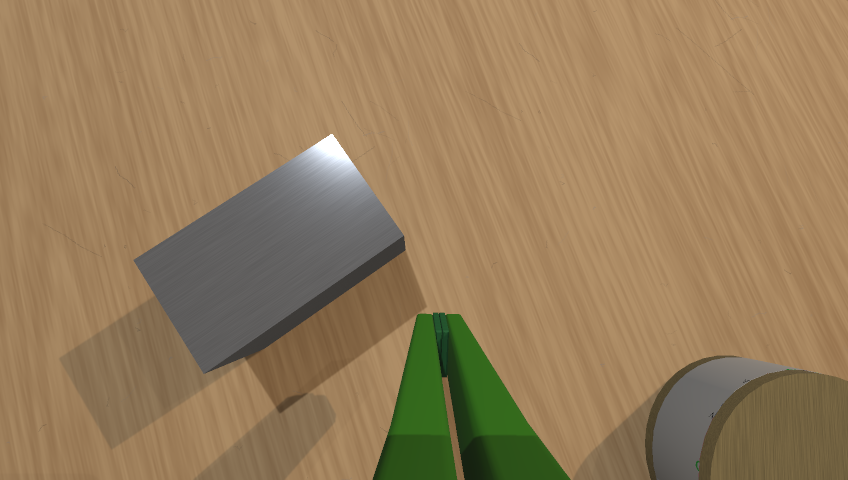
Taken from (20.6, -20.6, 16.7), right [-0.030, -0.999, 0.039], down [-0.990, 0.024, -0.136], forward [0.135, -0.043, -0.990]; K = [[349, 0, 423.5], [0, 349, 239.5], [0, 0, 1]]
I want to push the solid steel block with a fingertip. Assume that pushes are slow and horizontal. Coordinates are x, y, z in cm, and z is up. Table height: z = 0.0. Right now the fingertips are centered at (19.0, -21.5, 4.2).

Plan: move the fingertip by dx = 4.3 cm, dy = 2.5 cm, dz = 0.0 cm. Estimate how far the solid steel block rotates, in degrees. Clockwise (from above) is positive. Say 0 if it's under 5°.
-24
